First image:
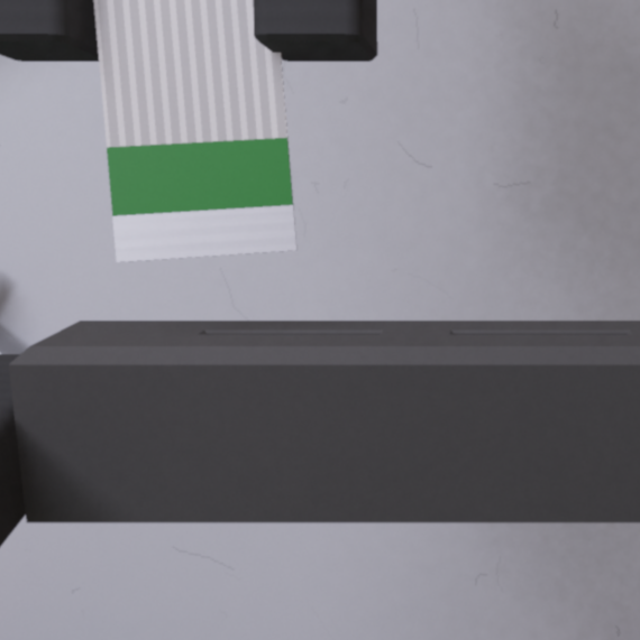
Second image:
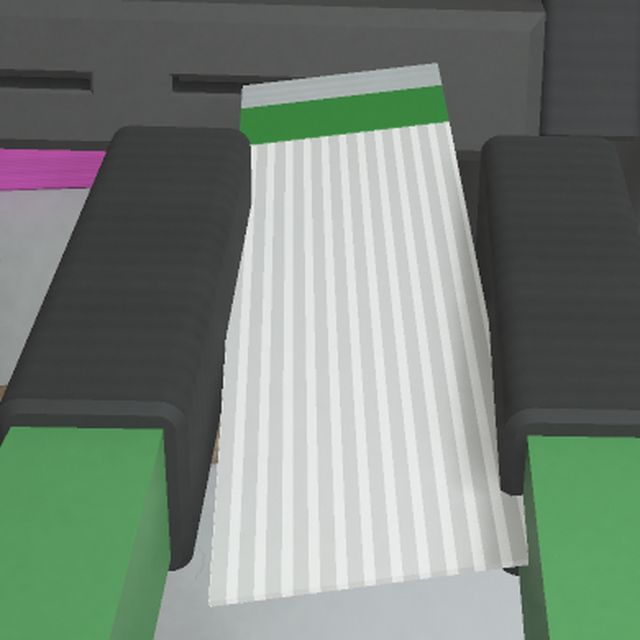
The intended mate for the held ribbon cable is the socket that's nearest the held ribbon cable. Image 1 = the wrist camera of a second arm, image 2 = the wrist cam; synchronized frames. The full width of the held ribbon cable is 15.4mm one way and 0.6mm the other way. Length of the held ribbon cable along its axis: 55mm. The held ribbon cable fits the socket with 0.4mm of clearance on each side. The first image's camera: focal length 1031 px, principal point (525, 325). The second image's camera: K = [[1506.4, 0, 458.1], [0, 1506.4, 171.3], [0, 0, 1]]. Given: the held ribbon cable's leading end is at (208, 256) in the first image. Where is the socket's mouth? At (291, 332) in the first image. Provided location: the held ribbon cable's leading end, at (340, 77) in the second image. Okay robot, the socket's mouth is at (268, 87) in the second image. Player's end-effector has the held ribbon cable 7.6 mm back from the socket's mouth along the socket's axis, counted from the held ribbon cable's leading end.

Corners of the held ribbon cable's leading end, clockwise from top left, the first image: (117, 262), (295, 250), (296, 250), (119, 262)
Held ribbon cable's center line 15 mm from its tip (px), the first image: (193, 85)
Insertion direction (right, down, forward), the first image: [0.00, 0.98, 0.22]
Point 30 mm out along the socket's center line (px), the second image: (227, 208)
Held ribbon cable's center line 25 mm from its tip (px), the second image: (351, 244)
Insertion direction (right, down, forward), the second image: [-0.03, -0.32, 0.95]
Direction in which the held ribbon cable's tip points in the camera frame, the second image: [-0.10, -0.48, 0.87]
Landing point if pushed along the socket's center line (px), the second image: (344, 54)
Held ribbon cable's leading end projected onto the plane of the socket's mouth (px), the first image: (213, 339)
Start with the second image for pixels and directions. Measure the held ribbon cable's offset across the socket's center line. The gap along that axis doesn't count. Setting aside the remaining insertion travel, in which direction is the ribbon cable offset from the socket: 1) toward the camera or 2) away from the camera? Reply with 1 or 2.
1
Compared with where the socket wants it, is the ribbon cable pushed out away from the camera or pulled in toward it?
Pulled in
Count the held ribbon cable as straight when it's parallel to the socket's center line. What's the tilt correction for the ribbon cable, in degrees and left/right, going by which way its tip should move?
7° right
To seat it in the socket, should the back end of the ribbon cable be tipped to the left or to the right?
left
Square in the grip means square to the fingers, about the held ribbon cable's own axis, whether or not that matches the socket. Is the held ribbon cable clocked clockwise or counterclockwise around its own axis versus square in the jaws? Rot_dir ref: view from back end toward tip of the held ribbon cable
Counterclockwise
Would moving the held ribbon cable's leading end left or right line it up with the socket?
Left
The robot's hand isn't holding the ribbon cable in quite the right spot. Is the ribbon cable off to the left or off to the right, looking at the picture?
It's off to the right.
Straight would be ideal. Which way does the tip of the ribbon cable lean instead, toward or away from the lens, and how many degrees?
Toward the lens, 9°
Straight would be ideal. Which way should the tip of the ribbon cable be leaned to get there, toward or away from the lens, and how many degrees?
Away from the lens, 9°
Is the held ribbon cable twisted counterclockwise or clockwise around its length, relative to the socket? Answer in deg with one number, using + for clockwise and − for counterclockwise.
-8
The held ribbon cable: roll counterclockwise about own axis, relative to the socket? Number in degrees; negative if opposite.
8
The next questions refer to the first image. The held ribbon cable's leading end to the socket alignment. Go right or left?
Right
